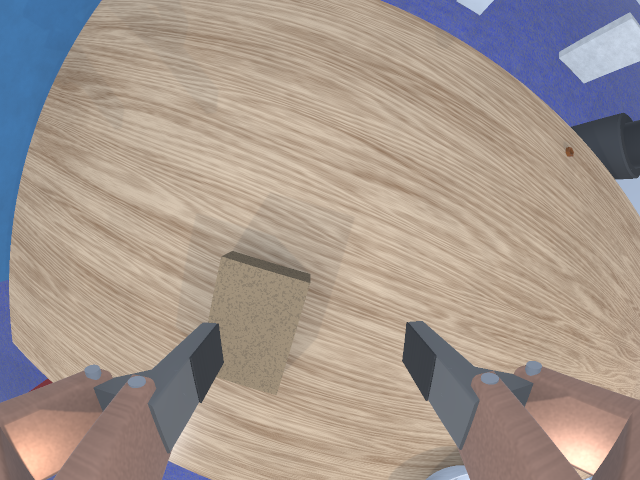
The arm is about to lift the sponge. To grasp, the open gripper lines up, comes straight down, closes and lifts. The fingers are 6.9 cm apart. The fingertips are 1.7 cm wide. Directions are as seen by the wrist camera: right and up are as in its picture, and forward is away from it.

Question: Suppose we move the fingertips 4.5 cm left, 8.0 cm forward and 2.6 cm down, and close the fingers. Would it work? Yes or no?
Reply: No

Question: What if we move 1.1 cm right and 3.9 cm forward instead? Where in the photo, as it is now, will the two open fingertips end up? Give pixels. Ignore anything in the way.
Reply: (268, 317) and (403, 314)

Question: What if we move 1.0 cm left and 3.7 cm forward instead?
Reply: (227, 316) and (364, 316)

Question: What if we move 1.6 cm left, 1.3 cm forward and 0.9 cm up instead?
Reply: (196, 311) and (359, 313)

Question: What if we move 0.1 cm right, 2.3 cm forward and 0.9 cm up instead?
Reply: (238, 307) and (392, 306)
